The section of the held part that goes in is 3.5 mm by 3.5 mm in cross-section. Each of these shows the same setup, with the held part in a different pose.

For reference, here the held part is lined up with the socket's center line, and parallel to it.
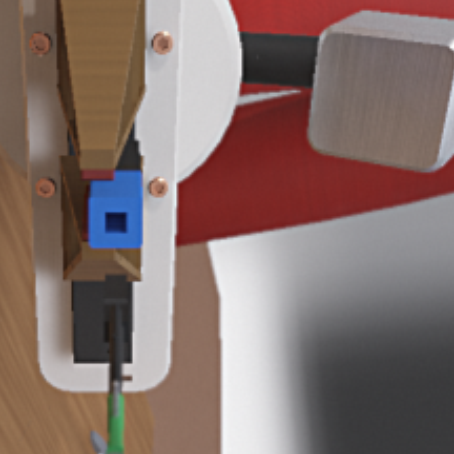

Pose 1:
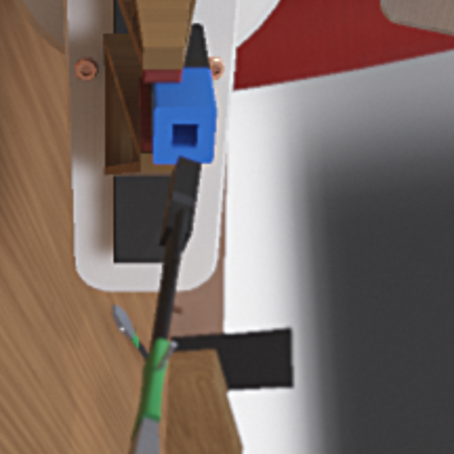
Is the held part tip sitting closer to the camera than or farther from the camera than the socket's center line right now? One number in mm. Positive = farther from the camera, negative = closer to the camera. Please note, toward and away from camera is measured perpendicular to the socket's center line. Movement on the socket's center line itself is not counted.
-2.7
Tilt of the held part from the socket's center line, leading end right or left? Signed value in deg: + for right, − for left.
9
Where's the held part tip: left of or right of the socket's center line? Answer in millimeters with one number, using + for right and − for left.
-0.2
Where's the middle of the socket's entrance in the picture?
(184, 136)
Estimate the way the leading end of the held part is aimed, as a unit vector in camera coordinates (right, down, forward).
[0.15, -0.76, 0.63]

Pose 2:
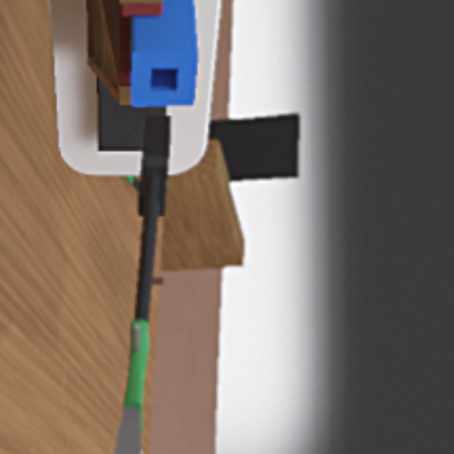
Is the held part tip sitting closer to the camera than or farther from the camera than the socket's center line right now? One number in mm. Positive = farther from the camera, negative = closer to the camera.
-3.2
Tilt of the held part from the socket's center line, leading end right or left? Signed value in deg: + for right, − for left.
5
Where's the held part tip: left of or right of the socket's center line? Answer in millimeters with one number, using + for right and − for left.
-1.0
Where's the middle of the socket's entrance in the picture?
(164, 79)
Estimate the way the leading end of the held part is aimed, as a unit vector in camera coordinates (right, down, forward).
[0.09, -0.83, 0.55]
